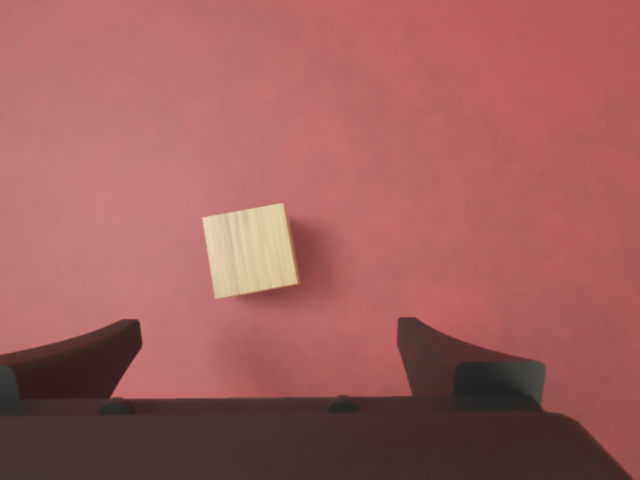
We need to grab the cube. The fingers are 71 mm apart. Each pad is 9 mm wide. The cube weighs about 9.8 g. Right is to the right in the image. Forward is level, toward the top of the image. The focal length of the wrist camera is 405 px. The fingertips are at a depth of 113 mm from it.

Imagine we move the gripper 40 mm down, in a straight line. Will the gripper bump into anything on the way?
Yes.

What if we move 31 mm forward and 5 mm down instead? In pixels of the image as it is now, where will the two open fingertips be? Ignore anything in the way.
(152, 224) and (391, 223)

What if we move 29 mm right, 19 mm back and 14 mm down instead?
(253, 391) and (484, 389)

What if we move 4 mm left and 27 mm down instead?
(162, 324) and (368, 322)

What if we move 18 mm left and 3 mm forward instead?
(75, 322) and (331, 320)
